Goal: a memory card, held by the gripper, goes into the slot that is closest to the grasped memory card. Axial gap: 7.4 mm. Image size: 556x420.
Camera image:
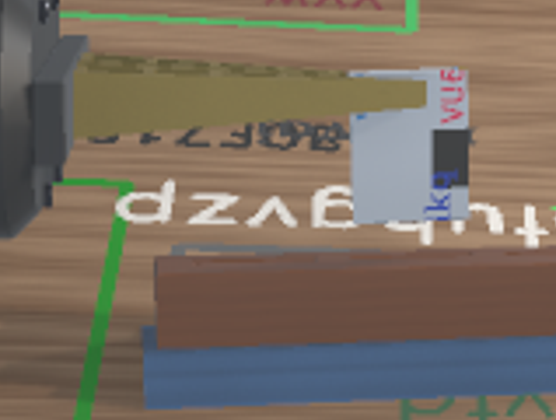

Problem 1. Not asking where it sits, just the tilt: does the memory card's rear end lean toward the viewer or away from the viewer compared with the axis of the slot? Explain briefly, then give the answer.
If it were straight, the memory card would be seen about 81° from end-on
It's seen about 73° from end-on
Its rear end leans 81 - 73 = 8° toward the viewer, so its leading end points away from the viewer
Final answer: Toward
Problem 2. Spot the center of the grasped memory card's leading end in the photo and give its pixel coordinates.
(411, 220)
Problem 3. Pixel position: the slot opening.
(412, 256)
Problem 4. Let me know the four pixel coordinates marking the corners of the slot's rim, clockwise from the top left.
(352, 256), (469, 253), (471, 255), (354, 258)
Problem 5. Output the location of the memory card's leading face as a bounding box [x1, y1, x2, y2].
[352, 216, 469, 225]
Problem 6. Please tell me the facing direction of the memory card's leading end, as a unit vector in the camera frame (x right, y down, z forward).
[-0.01, 0.96, 0.28]
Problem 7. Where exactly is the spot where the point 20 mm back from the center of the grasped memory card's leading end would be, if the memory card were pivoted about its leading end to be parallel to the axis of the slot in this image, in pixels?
(411, 125)
